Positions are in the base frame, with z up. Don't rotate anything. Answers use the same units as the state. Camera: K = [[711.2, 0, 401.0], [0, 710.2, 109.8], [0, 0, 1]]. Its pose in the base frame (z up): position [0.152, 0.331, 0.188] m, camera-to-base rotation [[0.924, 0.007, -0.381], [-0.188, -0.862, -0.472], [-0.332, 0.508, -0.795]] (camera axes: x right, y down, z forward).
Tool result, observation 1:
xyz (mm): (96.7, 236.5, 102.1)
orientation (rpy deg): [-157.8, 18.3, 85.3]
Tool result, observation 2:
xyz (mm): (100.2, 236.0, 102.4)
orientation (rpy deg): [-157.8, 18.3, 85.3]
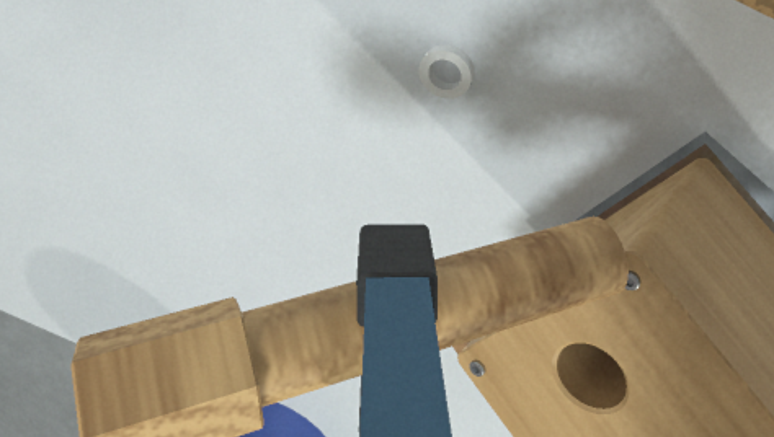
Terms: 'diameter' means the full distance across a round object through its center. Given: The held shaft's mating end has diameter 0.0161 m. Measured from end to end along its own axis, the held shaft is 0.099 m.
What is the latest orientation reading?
[-157.8, 18.3, 85.3]

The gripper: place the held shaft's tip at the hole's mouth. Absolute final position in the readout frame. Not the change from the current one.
(95.2, 198.0, 102.5)

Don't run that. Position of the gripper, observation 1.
(96.7, 236.5, 102.1)
